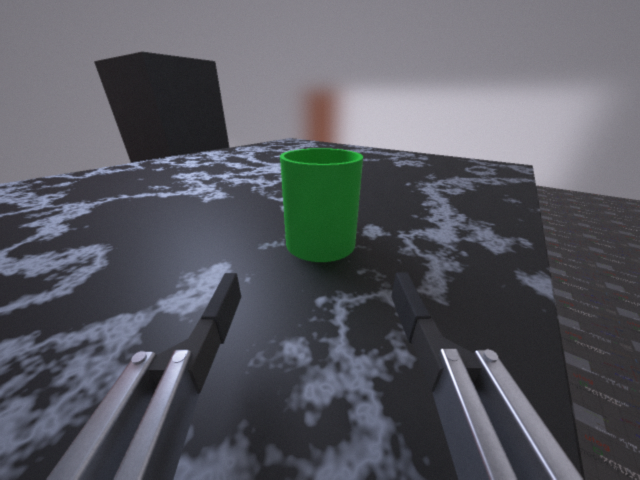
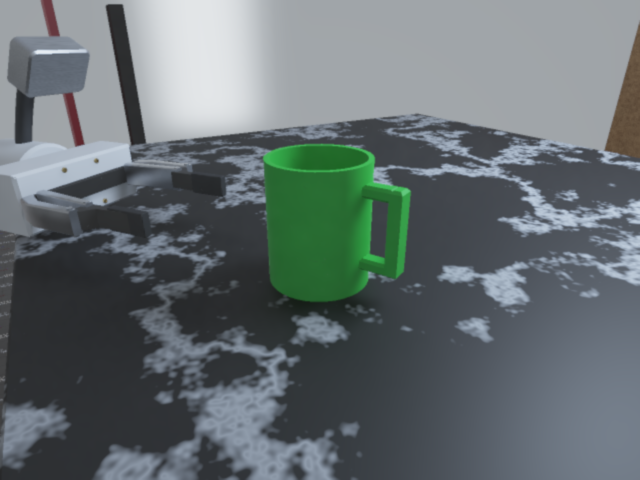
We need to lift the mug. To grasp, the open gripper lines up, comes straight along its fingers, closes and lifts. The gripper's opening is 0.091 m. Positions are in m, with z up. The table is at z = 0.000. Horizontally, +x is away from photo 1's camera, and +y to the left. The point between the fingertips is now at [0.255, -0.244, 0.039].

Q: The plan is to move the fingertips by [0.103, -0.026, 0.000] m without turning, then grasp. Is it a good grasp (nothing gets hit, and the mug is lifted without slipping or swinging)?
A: No

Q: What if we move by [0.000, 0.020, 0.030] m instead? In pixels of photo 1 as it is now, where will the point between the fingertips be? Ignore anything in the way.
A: [278, 240]

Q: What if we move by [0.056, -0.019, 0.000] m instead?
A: [341, 238]
